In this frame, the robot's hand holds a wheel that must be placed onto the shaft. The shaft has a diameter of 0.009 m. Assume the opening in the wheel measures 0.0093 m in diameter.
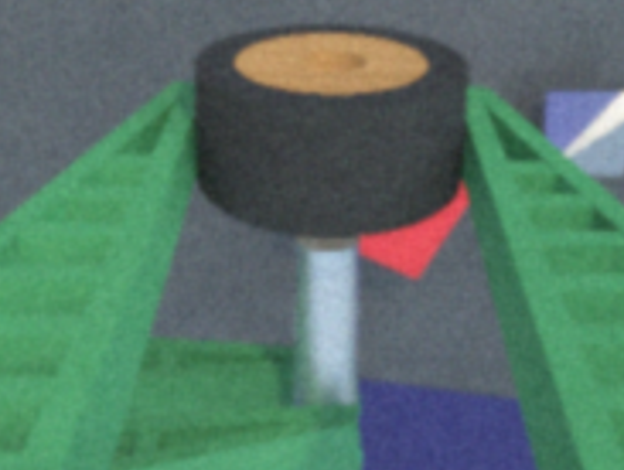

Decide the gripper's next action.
It's lined up and straight, so slide it straight on.
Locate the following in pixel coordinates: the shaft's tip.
x=328, y=237
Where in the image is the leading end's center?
x=329, y=180
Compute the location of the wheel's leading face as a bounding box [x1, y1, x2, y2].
[197, 132, 461, 241]
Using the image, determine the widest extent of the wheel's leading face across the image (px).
264 px
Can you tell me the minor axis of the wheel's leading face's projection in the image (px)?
108 px
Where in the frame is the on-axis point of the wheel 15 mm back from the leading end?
x=331, y=77
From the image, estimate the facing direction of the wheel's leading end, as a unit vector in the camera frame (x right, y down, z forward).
[-0.02, 0.94, 0.34]
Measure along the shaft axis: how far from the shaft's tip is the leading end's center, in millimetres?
8.7 mm
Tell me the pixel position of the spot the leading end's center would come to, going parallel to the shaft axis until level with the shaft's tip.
x=328, y=237
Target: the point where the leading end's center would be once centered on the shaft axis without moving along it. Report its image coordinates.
x=329, y=180
